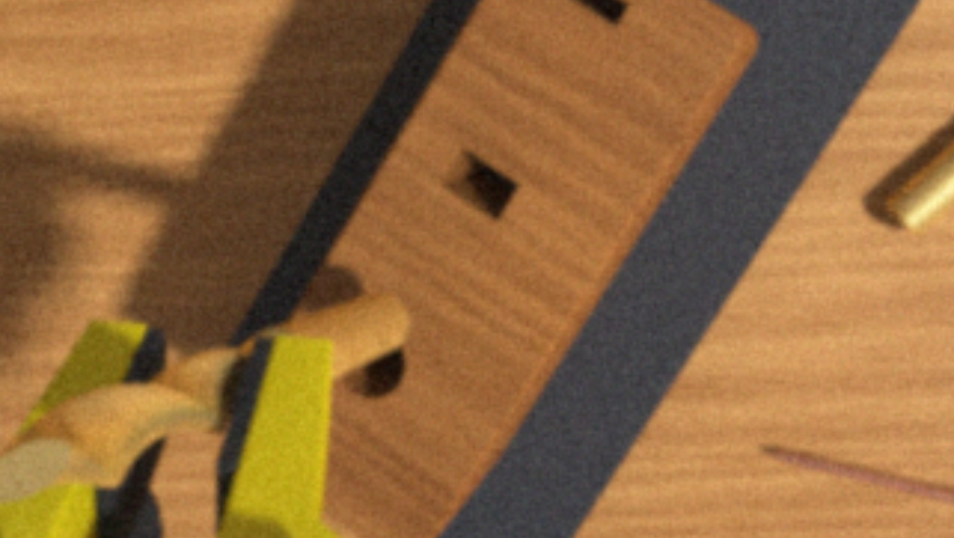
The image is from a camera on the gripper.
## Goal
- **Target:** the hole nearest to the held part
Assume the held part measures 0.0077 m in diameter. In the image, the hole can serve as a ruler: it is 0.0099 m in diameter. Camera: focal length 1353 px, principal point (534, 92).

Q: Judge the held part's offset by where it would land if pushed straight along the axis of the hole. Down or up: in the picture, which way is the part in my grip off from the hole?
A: up
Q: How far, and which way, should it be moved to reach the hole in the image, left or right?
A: 5.3 mm left
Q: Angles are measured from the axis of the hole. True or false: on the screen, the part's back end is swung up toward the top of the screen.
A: True
